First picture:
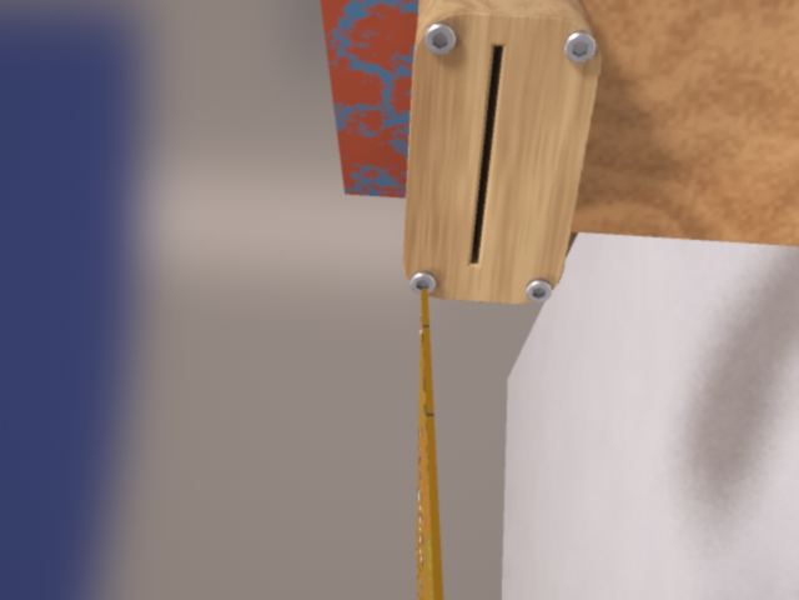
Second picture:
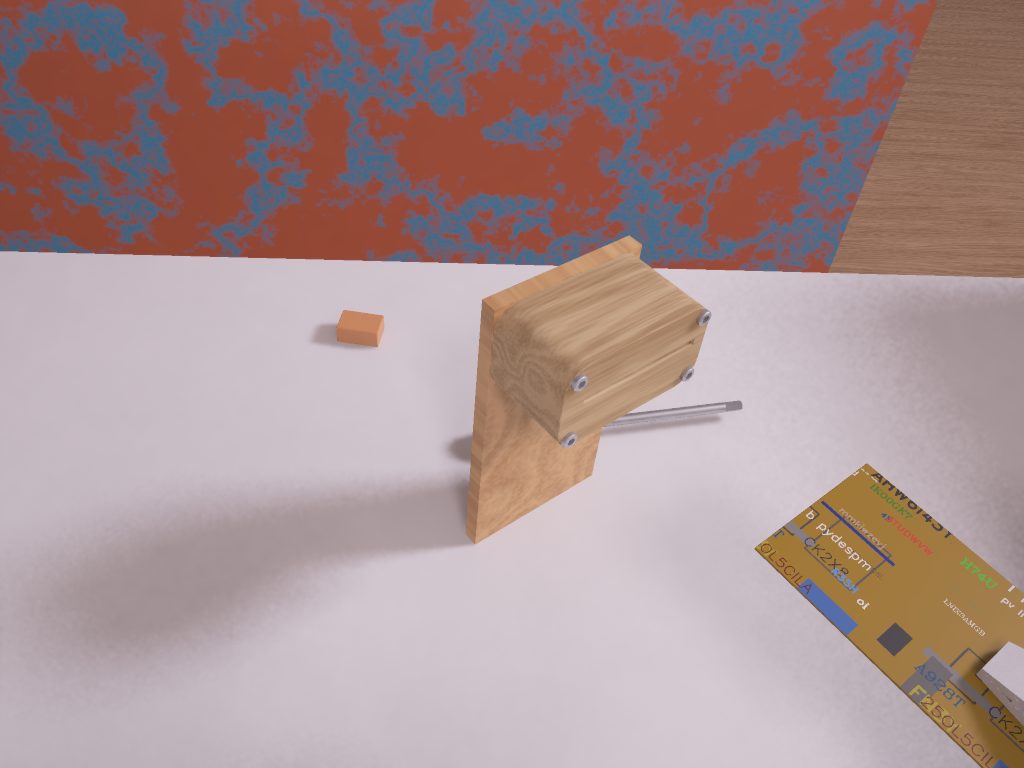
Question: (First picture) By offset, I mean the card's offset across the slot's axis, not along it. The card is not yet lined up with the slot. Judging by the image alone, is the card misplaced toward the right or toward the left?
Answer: Toward the left
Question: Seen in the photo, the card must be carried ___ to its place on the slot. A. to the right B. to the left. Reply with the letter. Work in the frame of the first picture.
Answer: A
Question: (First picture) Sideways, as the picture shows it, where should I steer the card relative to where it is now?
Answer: Further right
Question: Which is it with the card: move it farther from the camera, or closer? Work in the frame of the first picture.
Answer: Move it closer to the camera, 6 mm.
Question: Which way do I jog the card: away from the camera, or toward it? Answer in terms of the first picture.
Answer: toward
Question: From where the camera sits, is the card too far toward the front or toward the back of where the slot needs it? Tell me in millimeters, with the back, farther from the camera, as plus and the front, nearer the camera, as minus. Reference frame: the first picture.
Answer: +6 mm
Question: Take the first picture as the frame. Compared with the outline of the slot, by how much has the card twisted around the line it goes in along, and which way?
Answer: Anticlockwise, 2°.
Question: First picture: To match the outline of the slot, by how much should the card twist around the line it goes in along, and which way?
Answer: Clockwise, 2°.
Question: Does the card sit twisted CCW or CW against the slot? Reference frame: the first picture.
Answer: It sits twisted 2° CCW.
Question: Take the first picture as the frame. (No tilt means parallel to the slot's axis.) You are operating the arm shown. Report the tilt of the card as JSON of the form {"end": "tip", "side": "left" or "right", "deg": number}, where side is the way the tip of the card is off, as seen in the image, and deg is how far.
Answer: {"end": "tip", "side": "left", "deg": 3}
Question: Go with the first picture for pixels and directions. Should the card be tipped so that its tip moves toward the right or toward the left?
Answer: Its tip should move toward the right.
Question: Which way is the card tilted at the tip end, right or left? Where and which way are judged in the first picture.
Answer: Left
